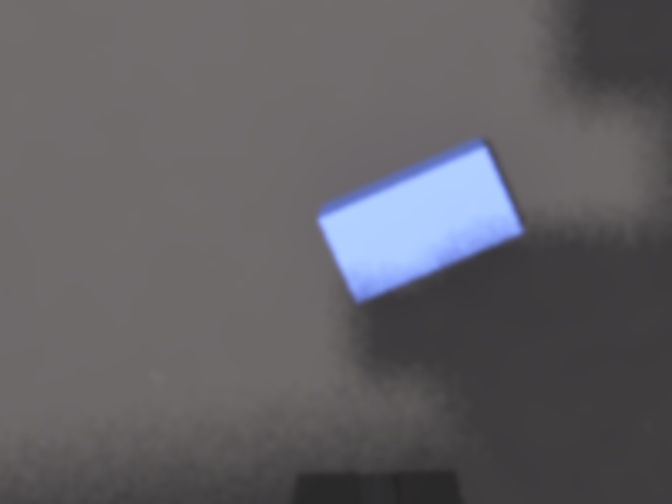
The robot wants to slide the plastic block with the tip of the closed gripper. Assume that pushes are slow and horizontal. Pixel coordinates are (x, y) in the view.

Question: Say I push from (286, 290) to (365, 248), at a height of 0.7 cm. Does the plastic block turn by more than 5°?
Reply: No
